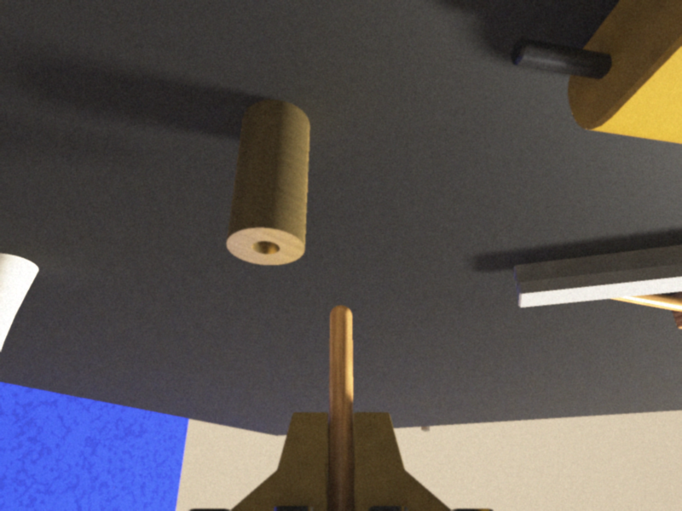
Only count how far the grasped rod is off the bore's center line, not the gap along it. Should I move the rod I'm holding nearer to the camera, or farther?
I should move it nearer.

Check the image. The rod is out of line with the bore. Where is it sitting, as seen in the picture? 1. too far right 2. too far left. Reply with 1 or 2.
1
